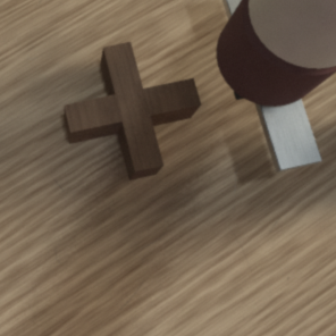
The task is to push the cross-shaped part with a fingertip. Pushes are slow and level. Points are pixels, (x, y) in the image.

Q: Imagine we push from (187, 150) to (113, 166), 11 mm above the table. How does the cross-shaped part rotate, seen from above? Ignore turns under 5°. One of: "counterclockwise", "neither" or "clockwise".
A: clockwise
